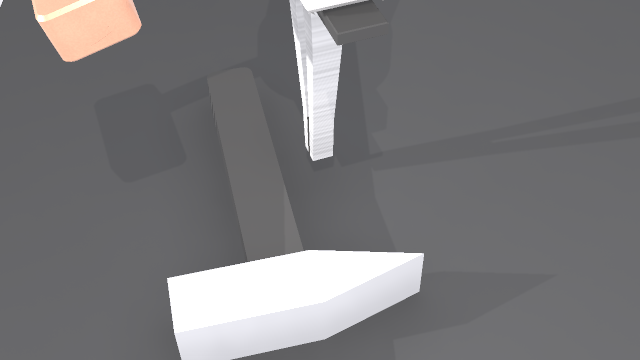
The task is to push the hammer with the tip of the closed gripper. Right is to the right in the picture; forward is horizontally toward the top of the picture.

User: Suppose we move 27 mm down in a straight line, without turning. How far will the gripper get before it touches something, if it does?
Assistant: About 16 mm
